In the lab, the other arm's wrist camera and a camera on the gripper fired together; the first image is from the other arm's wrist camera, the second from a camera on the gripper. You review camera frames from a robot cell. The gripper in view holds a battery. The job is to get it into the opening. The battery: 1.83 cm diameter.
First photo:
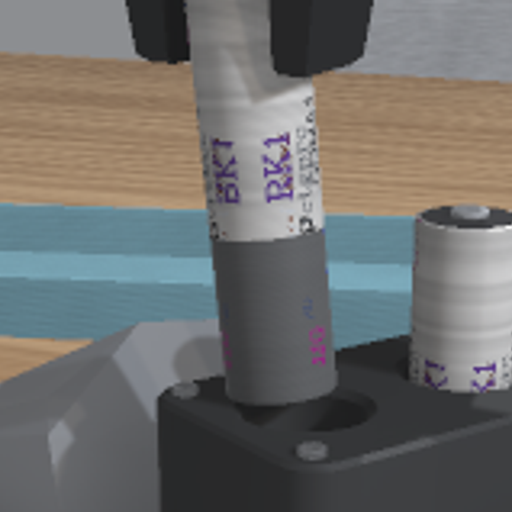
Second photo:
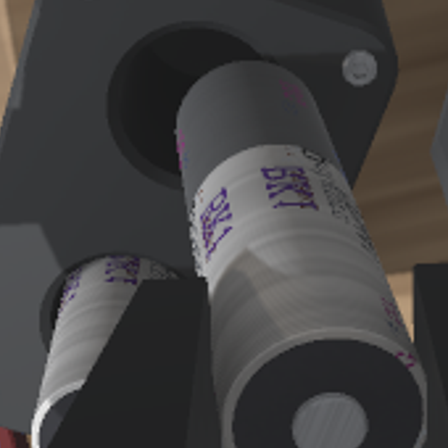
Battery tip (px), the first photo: (281, 390)
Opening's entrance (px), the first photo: (305, 407)
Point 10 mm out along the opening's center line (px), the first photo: (306, 347)
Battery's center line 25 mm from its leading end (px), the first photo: (267, 239)
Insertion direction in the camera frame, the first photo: [-0.01, 0.91, 0.42]
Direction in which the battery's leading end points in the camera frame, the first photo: [0.08, 0.93, 0.37]
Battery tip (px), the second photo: (247, 127)
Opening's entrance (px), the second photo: (198, 109)
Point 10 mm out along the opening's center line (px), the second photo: (196, 141)
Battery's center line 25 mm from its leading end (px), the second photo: (271, 214)
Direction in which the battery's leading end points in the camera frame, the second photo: [-0.12, -0.47, 0.87]
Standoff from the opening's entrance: 1 mm
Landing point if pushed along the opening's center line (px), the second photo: (247, 124)
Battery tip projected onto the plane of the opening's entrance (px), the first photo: (281, 396)
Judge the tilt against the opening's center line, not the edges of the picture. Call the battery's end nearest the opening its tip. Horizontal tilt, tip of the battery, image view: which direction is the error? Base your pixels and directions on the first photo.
Right
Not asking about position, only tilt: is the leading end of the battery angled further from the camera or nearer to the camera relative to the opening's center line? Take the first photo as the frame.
Nearer
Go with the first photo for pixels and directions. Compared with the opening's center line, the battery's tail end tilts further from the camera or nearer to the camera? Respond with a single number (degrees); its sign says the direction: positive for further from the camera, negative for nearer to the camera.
3
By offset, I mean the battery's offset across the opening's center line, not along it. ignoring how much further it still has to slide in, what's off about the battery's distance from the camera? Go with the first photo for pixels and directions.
it's too far
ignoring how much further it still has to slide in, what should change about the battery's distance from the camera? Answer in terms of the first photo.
make it closer
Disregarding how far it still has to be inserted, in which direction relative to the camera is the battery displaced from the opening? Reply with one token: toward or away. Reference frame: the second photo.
away
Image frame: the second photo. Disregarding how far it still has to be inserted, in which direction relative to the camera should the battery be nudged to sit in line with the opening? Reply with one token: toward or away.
toward
